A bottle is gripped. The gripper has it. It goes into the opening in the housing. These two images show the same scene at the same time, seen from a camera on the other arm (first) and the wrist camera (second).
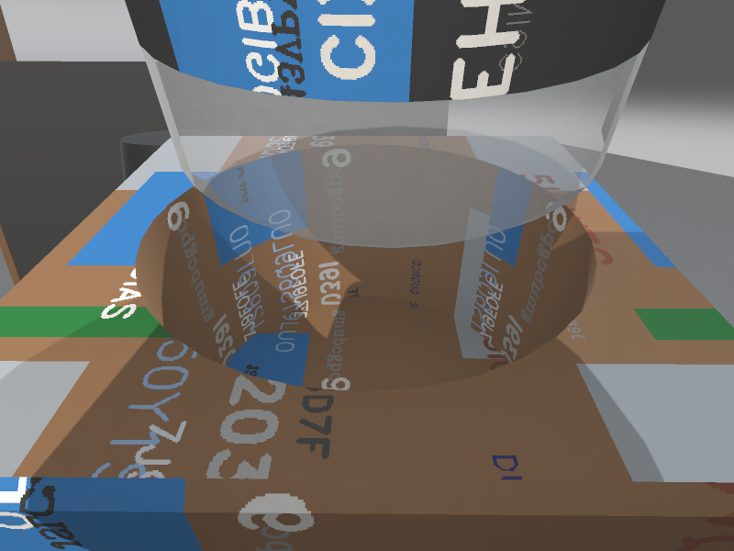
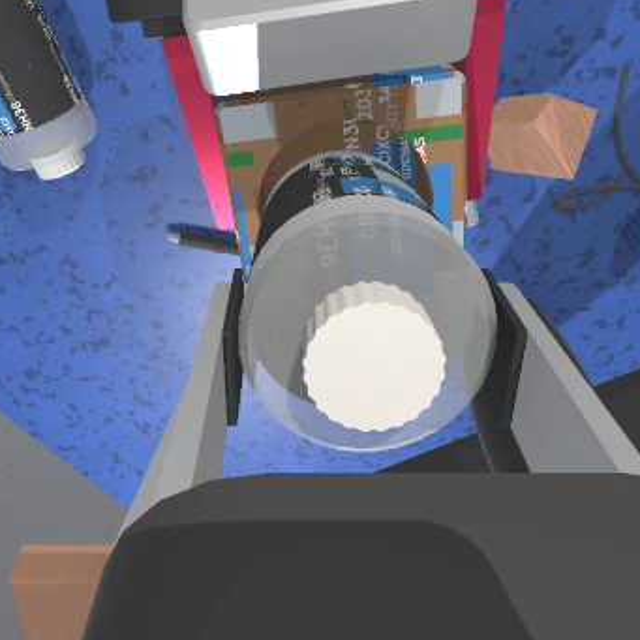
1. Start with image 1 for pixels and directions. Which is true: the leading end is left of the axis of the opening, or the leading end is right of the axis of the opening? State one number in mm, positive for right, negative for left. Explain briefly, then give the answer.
Leading end at (386, 130), opening at (365, 220)
Gap along the axis ≈ 11.6 mm
Pushed straight in, it lands at (385, 209)
Its miss has a component of 19.3 px right
Scale that way ≈ 6.96 px/mm
Offset = 19.3 / 6.96 = 2.8 mm
=> 2.8

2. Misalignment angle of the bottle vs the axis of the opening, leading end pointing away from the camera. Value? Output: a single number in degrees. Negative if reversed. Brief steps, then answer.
Leading end at (386, 130)
10 mm back along its center line: (388, 48)
If it were straight, that would be at (388, 45)
The difference has a component of 2.0 px toward the camera
At about 1.58 px/mm, that's 2.0 / 1.58 = 1.3 mm
Its back end leans asin(1.3 / 10) = 7° that way, so its leading end points away from the camera
=> 7

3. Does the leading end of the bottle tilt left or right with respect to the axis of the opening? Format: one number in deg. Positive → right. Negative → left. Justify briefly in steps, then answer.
Leading end at (386, 130)
10 mm back along its center line: (388, 48)
If it were straight, that would be at (388, 45)
The difference has a component of 0.6 px left
At about 8.55 px/mm, that's 0.6 / 8.55 = 0.1 mm
Its back end leans asin(0.1 / 10) = 1° that way, so its leading end points right
=> 1
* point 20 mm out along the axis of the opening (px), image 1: (364, 67)
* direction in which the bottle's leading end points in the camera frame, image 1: [0.01, 0.72, 0.69]
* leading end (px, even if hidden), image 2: (340, 229)
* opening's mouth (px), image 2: (345, 207)
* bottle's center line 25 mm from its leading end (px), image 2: (345, 249)
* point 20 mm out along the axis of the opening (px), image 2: (349, 228)
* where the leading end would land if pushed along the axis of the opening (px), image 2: (338, 217)
